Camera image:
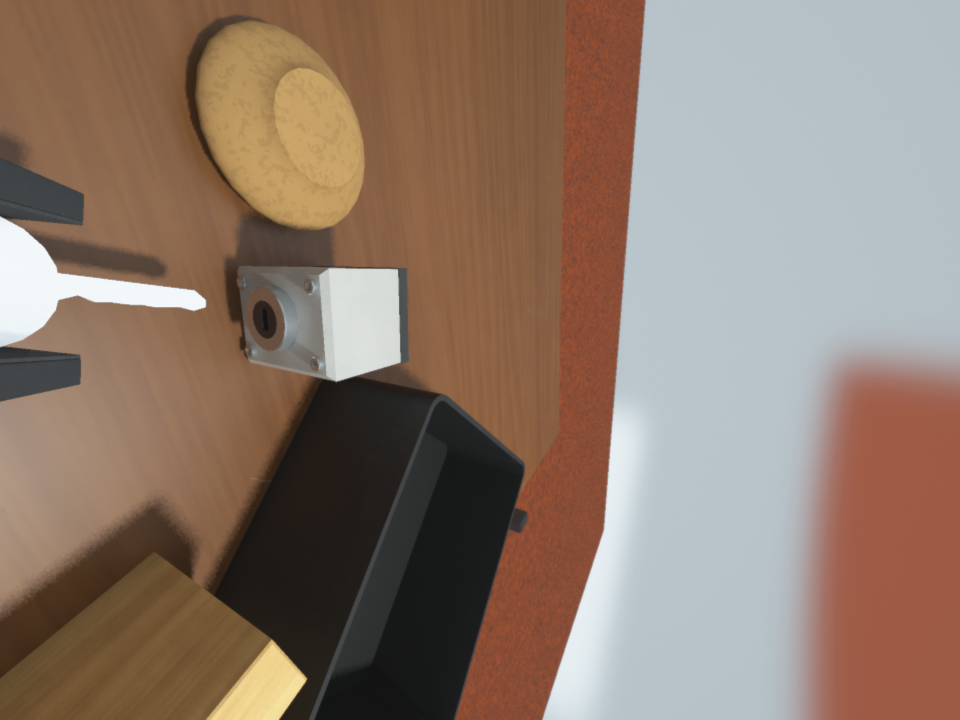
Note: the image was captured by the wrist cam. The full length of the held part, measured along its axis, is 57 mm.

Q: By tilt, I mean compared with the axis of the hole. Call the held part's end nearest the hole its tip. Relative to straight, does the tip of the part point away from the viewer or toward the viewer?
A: away

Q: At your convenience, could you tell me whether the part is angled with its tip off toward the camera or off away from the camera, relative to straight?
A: Away

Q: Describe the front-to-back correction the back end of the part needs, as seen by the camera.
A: Leaning away from the camera

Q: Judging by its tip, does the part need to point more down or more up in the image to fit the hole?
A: up

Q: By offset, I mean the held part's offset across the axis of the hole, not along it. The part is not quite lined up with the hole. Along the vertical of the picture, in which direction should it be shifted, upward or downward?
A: Downward

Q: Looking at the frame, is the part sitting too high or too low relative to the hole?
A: Too high

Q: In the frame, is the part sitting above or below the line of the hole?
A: Above
